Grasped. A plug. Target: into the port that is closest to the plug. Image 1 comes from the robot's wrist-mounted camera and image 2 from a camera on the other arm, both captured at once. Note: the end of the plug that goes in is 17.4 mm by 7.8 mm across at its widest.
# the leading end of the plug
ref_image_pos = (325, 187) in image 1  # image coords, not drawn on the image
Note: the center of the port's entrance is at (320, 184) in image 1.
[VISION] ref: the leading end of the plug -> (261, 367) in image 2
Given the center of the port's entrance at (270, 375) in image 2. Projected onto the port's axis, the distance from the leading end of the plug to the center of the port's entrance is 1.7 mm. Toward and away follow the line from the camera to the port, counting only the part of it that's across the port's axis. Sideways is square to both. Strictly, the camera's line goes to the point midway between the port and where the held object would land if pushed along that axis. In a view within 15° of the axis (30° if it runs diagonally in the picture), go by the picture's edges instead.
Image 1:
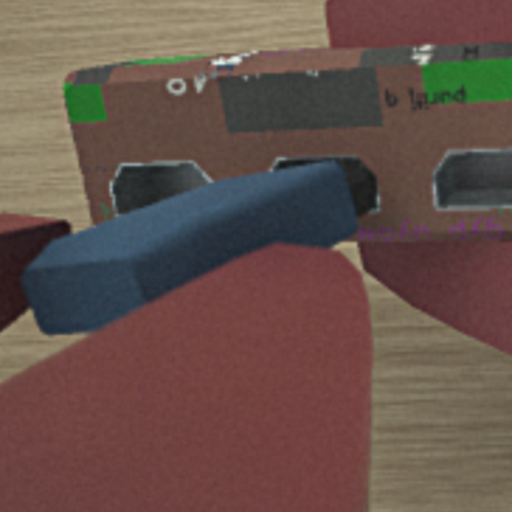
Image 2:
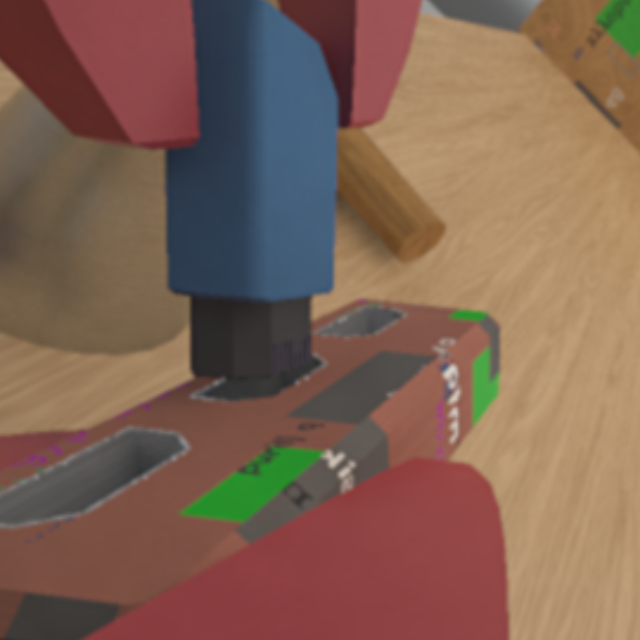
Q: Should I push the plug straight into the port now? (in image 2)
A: Not yet. Swing the plug's back end 6 degrees left and 9 degrees closer to the camera, pivoting on its tip. Roll it 9 degrees clockwise, as seen from its back end. Move the plug 1.0 mm right and 1.4 mm farther from the camera. Then guide it straight in.
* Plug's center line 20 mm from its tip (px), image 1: (232, 230)
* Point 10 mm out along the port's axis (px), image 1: (289, 203)
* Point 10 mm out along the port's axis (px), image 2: (262, 301)
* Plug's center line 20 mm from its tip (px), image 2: (261, 208)
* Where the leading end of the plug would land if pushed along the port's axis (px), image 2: (262, 379)
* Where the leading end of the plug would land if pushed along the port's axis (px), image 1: (330, 184)
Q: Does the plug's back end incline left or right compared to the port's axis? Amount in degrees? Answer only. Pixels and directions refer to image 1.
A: 11 degrees left
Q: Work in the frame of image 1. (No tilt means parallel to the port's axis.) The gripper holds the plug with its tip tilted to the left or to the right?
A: The tip is tilted to the right.
